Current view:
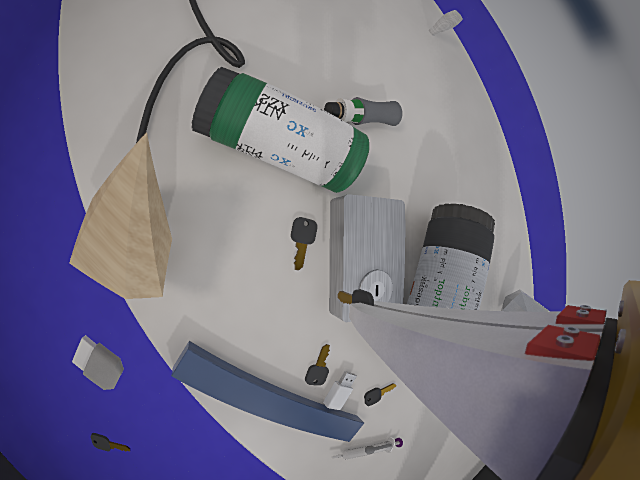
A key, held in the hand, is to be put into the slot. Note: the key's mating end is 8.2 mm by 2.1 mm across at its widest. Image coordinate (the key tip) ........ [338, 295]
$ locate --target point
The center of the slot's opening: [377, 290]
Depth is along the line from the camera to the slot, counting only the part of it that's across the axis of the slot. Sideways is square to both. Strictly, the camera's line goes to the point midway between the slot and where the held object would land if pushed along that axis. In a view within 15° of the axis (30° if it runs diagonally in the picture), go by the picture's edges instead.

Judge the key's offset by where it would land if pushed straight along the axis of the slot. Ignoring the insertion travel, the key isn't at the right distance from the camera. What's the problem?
It's too close to the camera.
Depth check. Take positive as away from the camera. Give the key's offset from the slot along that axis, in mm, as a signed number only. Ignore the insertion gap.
-31.0
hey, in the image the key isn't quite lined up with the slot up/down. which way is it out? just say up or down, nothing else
down
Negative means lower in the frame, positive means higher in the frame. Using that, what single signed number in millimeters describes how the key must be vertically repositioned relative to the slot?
+12.5 mm
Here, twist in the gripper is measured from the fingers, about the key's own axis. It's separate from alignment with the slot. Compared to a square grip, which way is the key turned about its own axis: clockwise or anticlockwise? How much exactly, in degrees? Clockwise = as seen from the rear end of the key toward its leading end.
Hard to tell from this view: probably between 9 degrees clockwise and 19 degrees anticlockwise. I'd look again from closer, or from another side.
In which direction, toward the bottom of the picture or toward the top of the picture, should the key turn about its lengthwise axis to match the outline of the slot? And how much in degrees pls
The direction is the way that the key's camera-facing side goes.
Hard to tell from this view: probably between 15 degrees up and 13 degrees down. I'd look again from closer, or from another side.
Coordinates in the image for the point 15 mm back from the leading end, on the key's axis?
[350, 301]
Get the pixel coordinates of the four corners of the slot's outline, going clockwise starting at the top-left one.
[375, 285], [378, 284], [378, 296], [375, 296]
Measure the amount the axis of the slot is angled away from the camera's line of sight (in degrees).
39
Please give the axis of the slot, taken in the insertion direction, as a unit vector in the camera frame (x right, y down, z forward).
[-0.41, -0.02, 0.91]
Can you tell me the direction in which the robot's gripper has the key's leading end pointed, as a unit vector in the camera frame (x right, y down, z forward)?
[-0.41, -0.02, 0.91]
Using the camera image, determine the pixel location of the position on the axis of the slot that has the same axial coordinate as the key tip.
[379, 291]
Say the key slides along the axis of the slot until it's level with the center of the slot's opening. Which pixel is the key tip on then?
[337, 295]
